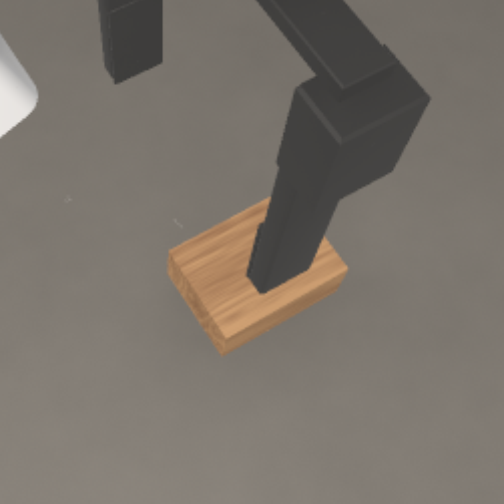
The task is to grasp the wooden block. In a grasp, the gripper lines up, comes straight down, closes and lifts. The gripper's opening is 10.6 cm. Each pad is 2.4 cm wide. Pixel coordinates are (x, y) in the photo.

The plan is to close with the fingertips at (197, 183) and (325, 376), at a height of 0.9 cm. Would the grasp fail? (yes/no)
no
